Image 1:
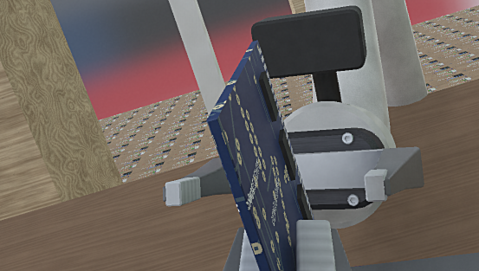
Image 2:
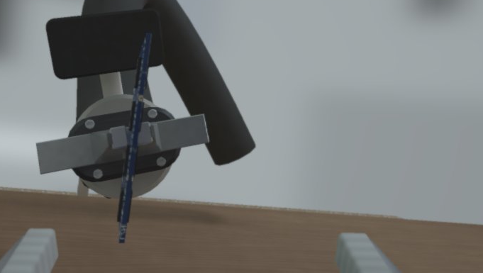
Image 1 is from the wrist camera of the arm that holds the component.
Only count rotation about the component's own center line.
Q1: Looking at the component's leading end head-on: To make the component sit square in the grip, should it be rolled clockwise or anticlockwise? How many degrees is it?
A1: 17 degrees anticlockwise

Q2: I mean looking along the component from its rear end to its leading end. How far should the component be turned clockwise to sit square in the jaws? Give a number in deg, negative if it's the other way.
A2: +17

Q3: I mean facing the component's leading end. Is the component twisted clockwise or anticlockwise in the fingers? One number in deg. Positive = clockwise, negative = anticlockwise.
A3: +17
